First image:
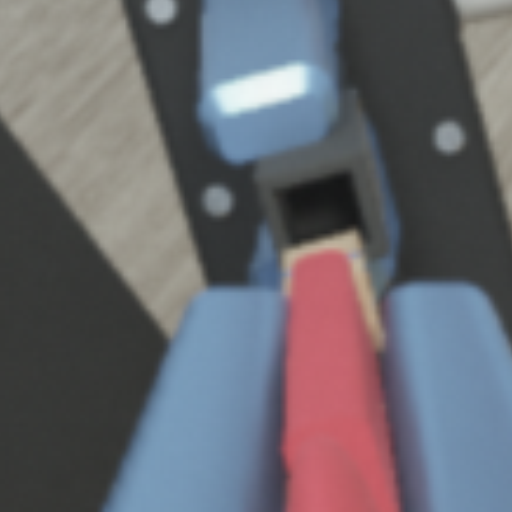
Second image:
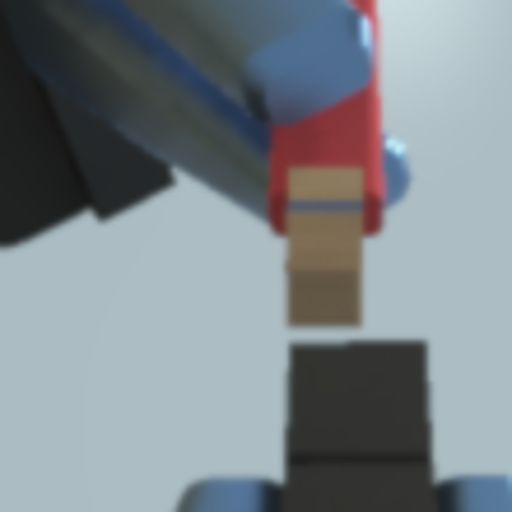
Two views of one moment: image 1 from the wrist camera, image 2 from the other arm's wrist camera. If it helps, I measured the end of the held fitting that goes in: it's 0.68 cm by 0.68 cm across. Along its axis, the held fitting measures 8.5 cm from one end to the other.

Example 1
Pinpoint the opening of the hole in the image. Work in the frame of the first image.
(322, 218)
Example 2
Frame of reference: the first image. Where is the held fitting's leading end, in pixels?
(330, 276)
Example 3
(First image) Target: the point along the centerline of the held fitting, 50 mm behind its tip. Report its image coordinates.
(342, 458)
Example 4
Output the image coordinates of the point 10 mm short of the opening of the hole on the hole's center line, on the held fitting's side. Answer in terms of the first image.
(322, 239)
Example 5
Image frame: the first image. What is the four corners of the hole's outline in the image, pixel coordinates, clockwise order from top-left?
(274, 191), (350, 170), (370, 244), (295, 265)
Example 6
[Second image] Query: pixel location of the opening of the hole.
(358, 391)
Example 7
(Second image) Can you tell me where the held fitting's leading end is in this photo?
(324, 299)
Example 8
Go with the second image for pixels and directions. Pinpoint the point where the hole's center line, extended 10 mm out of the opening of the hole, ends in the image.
(357, 318)
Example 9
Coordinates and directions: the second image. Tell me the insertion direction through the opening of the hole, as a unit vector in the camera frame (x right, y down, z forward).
[0.01, 0.65, -0.76]
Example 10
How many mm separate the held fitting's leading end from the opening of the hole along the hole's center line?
12.8 mm
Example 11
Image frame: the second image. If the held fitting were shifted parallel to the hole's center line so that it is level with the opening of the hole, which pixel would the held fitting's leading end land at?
(323, 391)
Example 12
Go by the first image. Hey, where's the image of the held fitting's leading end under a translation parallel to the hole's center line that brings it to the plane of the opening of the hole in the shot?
(330, 245)
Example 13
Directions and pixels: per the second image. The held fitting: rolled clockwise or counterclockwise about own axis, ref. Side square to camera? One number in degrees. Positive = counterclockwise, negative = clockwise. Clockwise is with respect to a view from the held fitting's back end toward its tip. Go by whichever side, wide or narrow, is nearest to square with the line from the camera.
-2
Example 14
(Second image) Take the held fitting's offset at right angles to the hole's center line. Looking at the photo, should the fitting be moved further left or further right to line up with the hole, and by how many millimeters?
Further right, 2.9 mm
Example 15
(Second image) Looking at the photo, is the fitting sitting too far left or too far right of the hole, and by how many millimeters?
Too far left, 2.9 mm
